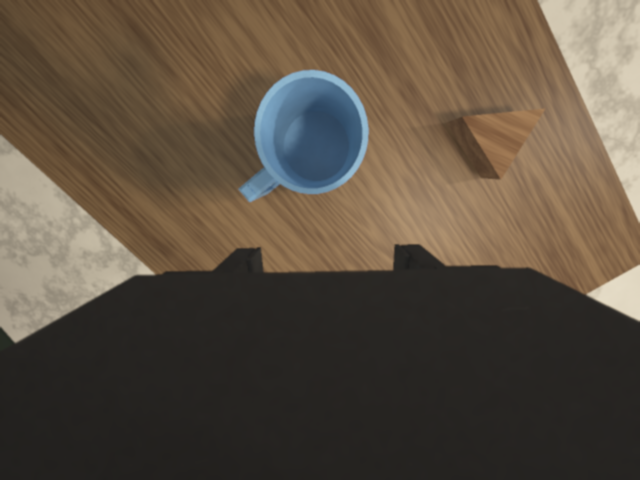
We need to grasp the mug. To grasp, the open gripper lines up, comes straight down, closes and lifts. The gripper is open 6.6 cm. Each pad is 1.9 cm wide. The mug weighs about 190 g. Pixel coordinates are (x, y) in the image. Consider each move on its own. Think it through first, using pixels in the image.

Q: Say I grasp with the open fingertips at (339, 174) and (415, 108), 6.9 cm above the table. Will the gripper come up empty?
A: Way in: a finger hits the mug at (345, 181).
Answer: Yes

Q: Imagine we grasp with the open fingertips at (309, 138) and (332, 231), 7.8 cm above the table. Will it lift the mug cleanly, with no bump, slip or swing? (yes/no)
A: Way in: clear.
The fingers overlap it by 1.3 cm from their tips.
Width at the pads: 0.4 cm
Once gripped, the pads press on it about 5° from head-on.
Weight: about 190 g
Center of mass: (308, 149), 3.0 cm horizontally from the middle of where it's gripped
The pads can hold that.
Answer: yes

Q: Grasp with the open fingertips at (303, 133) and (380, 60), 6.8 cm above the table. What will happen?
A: Way in: clear.
The fingers overlap it by 2.3 cm from their tips.
Width at the pads: 0.8 cm
Once gripped, the pads press on it about 5° from head-on.
Weight: about 190 g
Center of mass: (308, 149), 3.9 cm horizontally from the middle of where it's gripped
The pads can hold that.
Answer: It's held firmly, and lifts cleanly.

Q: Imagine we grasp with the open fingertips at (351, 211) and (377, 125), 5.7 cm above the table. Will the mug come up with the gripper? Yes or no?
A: Way in: clear.
The fingers overlap it by 3.4 cm from their tips.
They meet a corner or a slope.
That's too steep for friction to hold.
Answer: No

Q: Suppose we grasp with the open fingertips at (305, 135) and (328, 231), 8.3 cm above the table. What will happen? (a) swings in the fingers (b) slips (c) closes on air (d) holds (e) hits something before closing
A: Way in: clear.
The fingers overlap it by 0.8 cm from their tips.
Width at the pads: 0.5 cm
Once gripped, the pads press on it about 5° from head-on.
Weight: about 190 g
Center of mass: (308, 149), 3.0 cm horizontally from the middle of where it's gripped
The pads can hold that.
Answer: d

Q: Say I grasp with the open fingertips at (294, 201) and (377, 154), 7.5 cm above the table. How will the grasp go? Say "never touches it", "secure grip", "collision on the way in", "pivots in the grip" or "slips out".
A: Way in: clear.
The fingers overlap it by 1.6 cm from their tips.
They meet a corner or a slope.
That's too steep for friction to hold.
Answer: slips out
